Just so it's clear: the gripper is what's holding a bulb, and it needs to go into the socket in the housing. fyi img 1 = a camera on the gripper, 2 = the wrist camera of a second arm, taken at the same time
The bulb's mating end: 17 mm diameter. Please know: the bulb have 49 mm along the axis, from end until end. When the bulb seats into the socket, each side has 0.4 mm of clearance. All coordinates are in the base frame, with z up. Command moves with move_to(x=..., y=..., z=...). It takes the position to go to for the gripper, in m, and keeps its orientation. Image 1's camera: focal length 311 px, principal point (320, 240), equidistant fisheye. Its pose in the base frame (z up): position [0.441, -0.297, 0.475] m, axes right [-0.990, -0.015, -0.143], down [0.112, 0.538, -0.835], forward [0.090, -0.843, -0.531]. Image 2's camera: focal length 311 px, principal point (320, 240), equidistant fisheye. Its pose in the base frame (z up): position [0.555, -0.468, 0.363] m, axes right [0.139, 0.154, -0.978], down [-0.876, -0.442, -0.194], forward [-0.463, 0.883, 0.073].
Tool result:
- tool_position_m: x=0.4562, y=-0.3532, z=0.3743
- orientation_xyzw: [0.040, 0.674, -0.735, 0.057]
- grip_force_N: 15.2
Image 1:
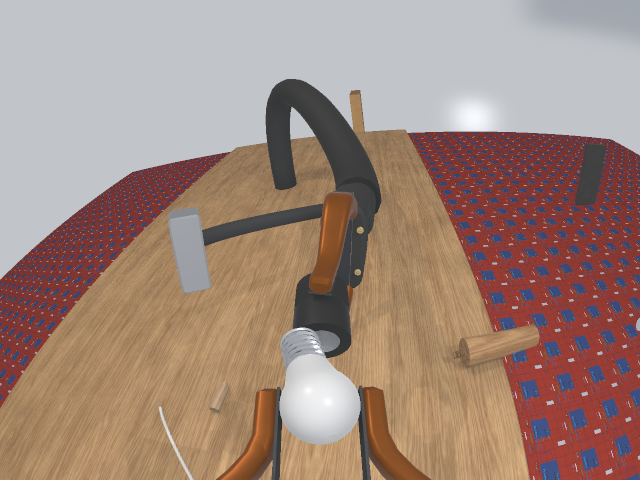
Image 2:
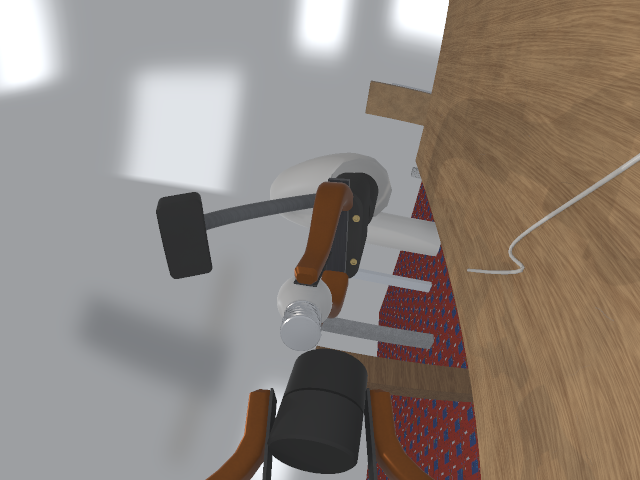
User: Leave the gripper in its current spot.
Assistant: move_to(x=0.4562, y=-0.3532, z=0.3743)

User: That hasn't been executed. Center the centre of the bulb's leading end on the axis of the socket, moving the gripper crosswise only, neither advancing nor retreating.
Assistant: move_to(x=0.4488, y=-0.3537, z=0.3592)
